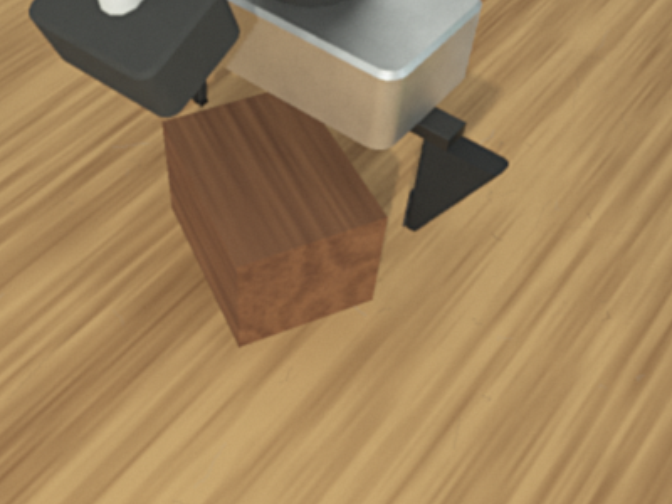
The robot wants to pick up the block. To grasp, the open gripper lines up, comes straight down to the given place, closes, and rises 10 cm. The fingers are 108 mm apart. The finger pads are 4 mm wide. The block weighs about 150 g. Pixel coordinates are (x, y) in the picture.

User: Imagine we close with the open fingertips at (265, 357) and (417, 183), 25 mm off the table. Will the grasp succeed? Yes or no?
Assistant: No
